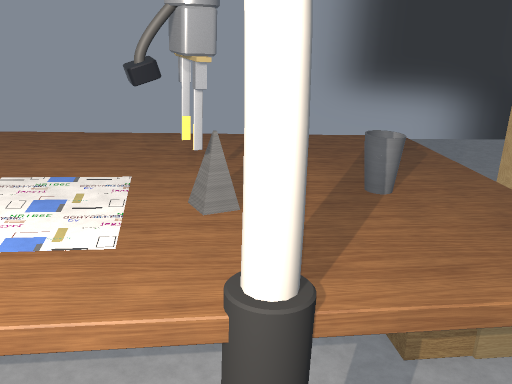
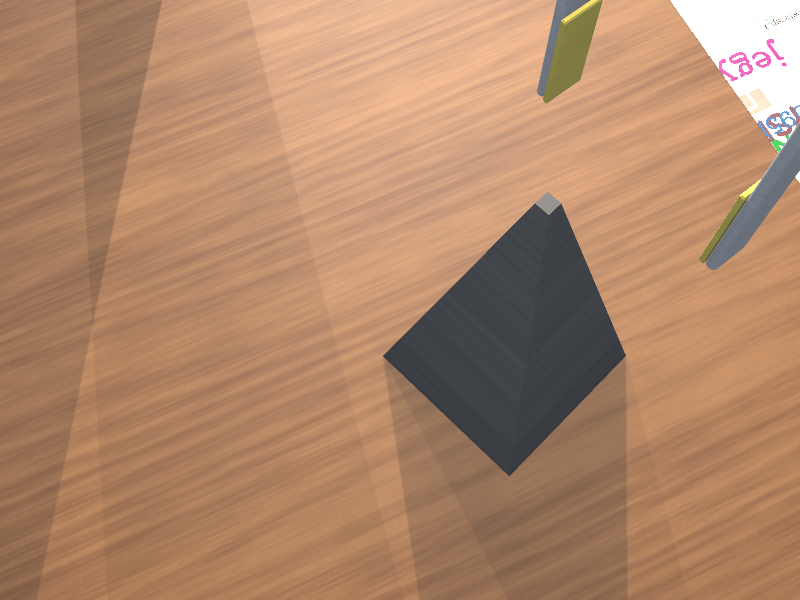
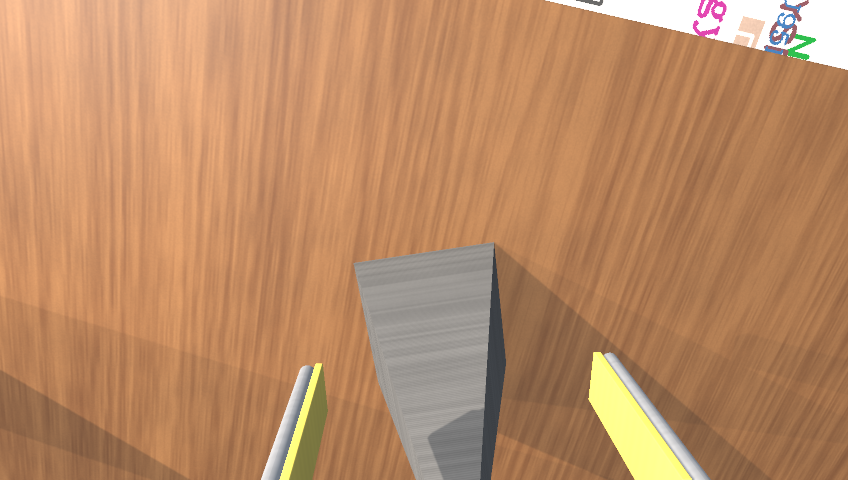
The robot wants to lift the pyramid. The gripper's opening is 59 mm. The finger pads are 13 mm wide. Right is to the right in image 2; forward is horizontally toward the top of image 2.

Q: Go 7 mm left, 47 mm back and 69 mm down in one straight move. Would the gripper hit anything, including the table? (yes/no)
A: yes
